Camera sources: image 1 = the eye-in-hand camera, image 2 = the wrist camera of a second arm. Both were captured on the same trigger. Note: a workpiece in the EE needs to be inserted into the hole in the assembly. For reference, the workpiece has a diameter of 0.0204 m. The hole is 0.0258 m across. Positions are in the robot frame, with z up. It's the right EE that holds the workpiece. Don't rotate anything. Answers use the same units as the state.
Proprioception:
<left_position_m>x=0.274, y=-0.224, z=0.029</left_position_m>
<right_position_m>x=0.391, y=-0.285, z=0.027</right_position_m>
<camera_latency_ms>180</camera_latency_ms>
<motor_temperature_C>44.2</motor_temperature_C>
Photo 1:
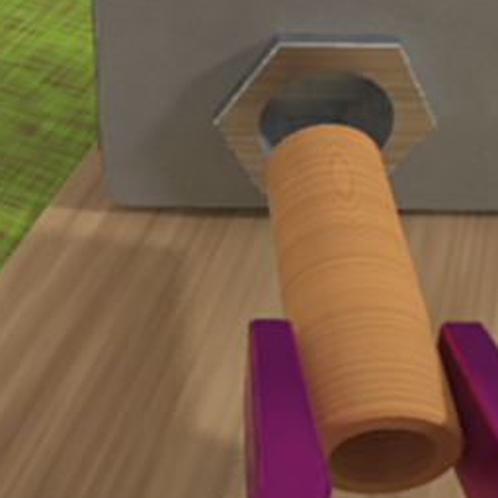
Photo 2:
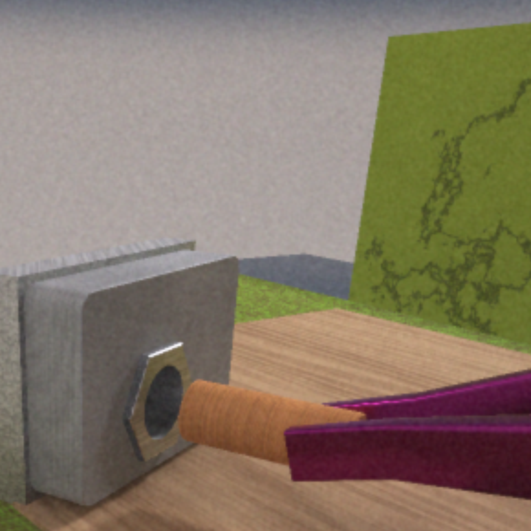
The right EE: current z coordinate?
0.027

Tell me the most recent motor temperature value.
44.2 C
